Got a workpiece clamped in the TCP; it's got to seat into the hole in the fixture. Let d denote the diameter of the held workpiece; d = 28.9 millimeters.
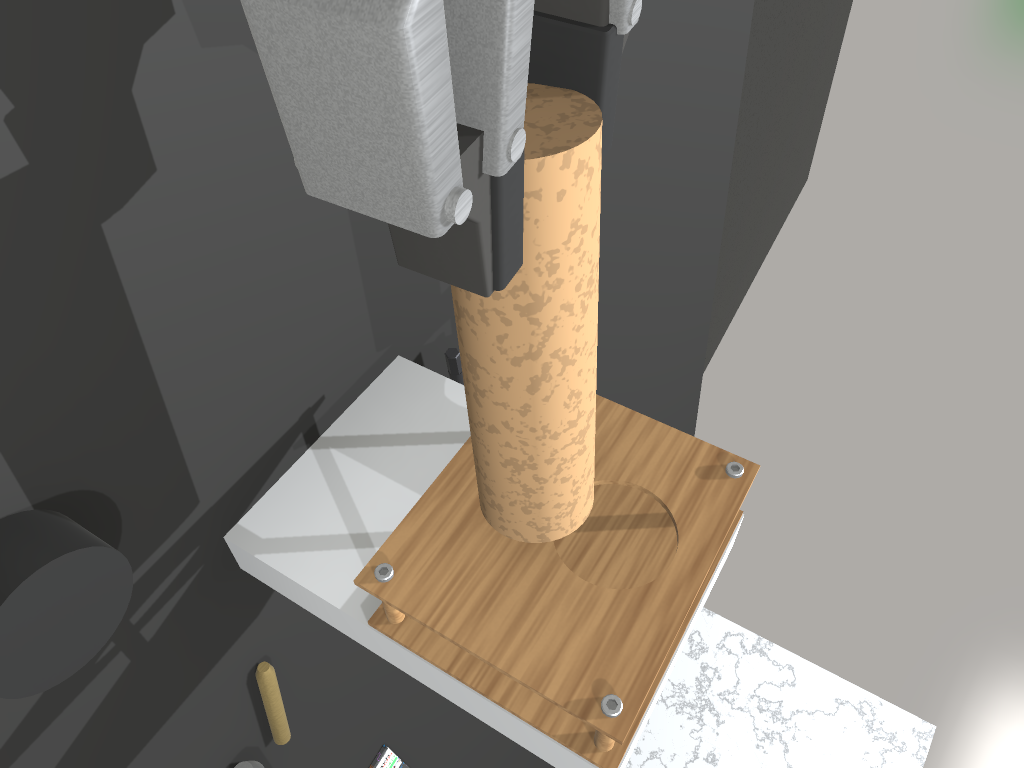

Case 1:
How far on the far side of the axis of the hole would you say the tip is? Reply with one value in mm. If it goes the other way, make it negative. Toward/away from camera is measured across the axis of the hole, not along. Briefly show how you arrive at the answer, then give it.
Tip at (536, 495), hole at (614, 531)
Gap along the axis ≈ 10.7 mm
Pushed straight in, it lands at (536, 518)
Its miss has a component of 5.6 px away from the camera
Scale that way ≈ 3.3 px/mm
Offset = 5.6 / 3.3 = 1.7 mm
Answer: 1.7
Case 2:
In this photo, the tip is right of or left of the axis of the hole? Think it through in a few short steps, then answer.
Tip at (536, 495), hole at (614, 531)
Gap along the axis ≈ 10.7 mm
Pushed straight in, it lands at (536, 518)
Its miss has a component of 79.7 px left
Scale that way ≈ 3.85 px/mm
Offset = 79.7 / 3.85 = 20.7 mm
Answer: left
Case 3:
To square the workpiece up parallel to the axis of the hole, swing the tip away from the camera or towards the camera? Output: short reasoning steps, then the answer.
If it were straight, the workpiece would be seen about 34° from end-on
It's seen about 39° from end-on
Its back end leans 39 - 34 = 5° away from the camera, so its tip points towards the camera
Answer: away
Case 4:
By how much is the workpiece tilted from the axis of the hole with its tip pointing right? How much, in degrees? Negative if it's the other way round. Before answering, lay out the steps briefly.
Tip at (536, 495)
50 mm back along its center line: (528, 345)
If it were straight, that would be at (538, 360)
The difference has a component of 12.3 px left
At about 4.8 px/mm, that's 12.3 / 4.8 = 2.6 mm
Its back end leans asin(2.6 / 50) = 3° that way, so its tip points right
Answer: 3
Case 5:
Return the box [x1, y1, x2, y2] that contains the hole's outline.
[552, 480, 678, 588]
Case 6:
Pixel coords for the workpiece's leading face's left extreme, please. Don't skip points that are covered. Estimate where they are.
(480, 492)
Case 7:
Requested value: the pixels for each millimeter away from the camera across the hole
3.3
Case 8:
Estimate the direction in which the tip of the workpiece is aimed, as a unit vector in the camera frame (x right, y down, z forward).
[0.06, 0.73, 0.69]
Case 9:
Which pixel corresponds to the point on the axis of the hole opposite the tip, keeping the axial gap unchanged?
(618, 509)
